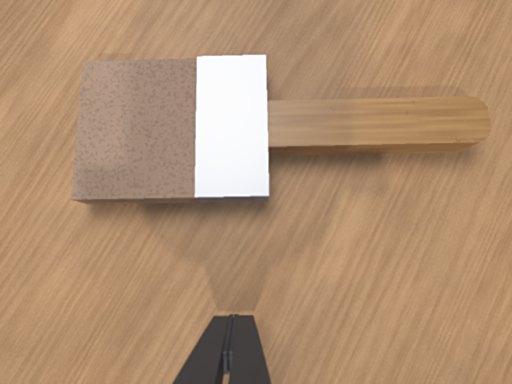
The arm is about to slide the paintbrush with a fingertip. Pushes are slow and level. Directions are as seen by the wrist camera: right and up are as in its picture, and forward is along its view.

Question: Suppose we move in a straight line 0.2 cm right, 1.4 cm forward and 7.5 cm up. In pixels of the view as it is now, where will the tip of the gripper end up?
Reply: (241, 114)

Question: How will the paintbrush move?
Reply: It slides along with almost no turn.

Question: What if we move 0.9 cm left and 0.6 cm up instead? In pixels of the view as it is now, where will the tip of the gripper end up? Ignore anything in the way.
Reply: (207, 305)
